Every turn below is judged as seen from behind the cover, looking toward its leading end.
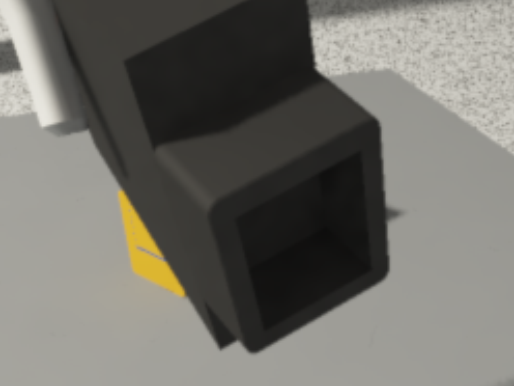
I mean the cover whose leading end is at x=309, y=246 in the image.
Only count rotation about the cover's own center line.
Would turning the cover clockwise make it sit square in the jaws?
No
